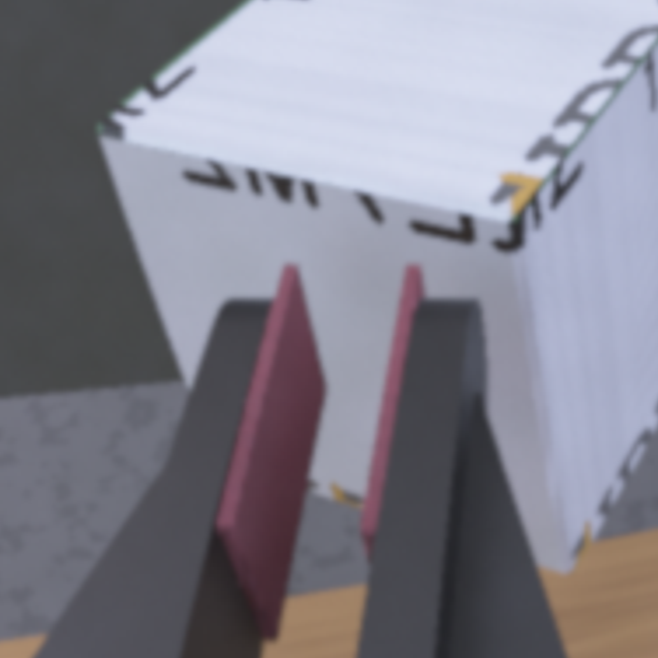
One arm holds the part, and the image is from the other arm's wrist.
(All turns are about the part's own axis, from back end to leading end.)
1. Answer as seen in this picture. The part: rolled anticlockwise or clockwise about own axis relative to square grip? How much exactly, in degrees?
anticlockwise, 7°

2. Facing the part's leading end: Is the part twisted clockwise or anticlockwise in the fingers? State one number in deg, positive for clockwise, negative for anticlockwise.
-7

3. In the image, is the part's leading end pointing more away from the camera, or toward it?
toward
